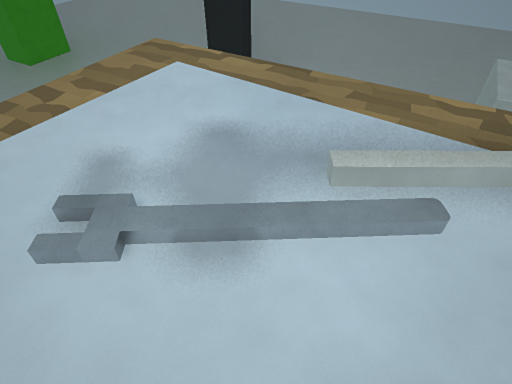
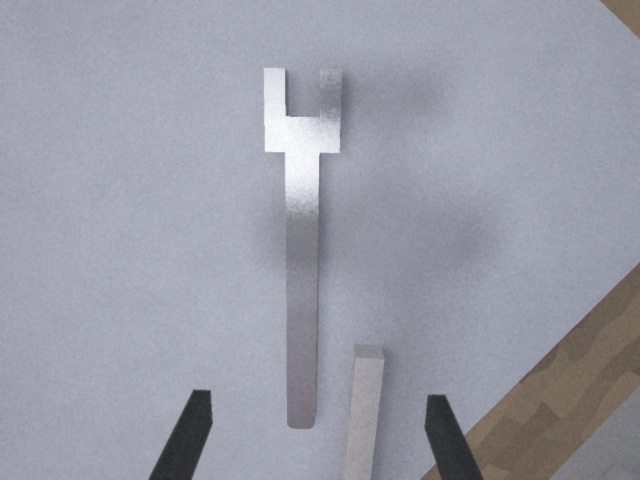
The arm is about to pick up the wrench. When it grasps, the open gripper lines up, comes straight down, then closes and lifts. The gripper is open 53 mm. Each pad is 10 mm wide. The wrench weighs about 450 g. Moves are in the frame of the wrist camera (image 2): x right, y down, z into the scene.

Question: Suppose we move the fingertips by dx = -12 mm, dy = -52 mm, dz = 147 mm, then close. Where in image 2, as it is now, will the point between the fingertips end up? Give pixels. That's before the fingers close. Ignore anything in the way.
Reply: (300, 223)

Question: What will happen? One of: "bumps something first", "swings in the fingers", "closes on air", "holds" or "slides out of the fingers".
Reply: holds

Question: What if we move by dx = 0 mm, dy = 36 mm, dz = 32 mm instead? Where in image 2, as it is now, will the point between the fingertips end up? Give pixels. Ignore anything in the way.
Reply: (319, 478)

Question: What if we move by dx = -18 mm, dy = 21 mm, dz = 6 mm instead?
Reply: (251, 478)

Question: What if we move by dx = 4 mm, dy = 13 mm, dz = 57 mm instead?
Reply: (330, 382)

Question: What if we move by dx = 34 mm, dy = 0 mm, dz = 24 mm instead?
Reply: (429, 376)
